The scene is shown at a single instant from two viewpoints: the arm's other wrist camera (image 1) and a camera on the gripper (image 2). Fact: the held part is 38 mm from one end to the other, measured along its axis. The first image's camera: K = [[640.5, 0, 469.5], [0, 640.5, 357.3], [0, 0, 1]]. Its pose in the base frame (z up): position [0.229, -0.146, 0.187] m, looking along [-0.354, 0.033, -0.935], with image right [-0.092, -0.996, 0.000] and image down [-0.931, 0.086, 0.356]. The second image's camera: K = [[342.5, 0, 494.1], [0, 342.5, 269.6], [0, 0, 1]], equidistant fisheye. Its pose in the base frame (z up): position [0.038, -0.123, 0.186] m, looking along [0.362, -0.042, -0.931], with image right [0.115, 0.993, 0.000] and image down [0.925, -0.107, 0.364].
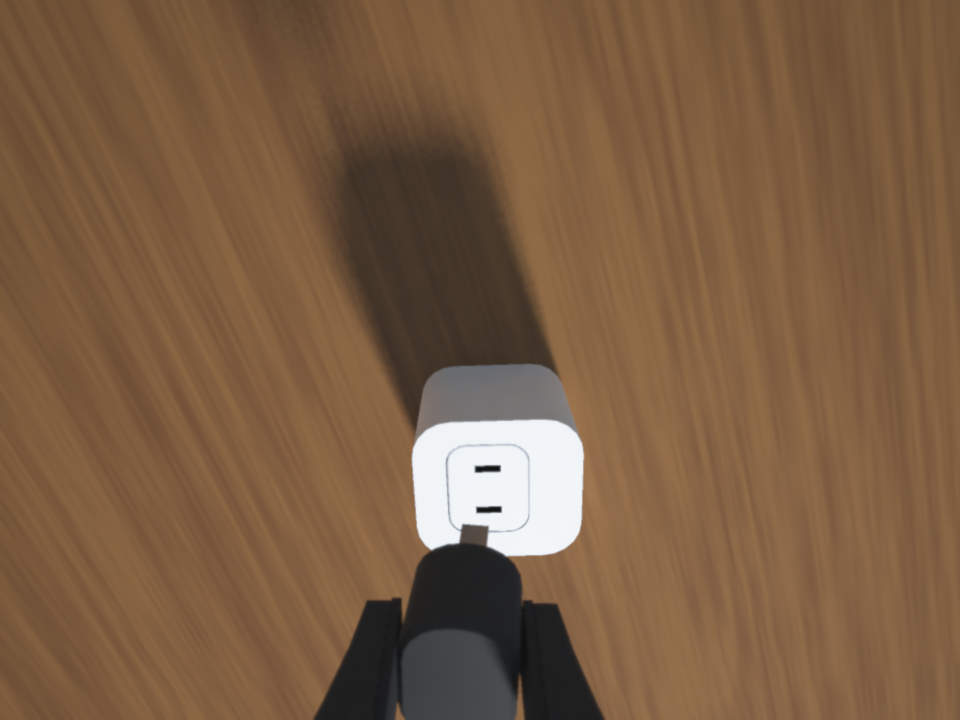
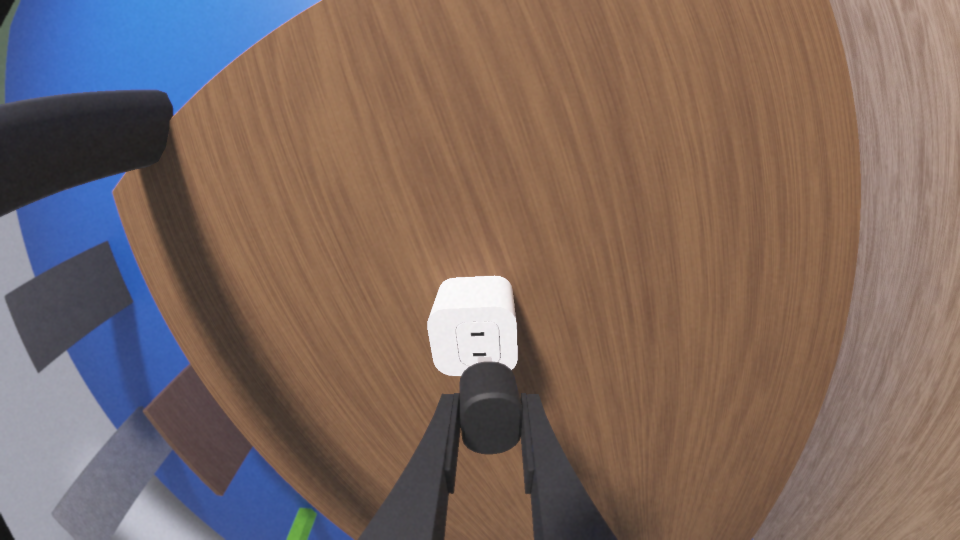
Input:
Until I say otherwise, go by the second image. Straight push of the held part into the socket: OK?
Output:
No. Tilt the held part's rear end 5° left and 3° away from the camera, pivoting on its tip. Turn it 3° counterclockwise, as seen from its rear end. Move the held part 3.6 mm left and 1.8 mm away from the camera. Then slide it straight in.
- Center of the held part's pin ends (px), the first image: (475,548)
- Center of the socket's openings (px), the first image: (488,489)
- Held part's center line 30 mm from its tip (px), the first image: (461,652)
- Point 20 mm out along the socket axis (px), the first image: (490,535)
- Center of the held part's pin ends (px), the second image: (484,369)
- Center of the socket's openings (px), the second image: (478,344)
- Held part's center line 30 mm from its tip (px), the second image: (490,413)
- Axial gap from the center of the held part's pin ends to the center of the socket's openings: 22.8 mm
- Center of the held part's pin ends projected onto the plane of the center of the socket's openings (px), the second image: (485,342)
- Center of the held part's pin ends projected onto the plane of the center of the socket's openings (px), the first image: (474,494)

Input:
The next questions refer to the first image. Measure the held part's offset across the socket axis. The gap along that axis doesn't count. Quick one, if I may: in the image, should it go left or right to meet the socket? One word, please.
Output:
right

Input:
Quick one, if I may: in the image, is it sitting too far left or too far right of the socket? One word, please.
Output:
left
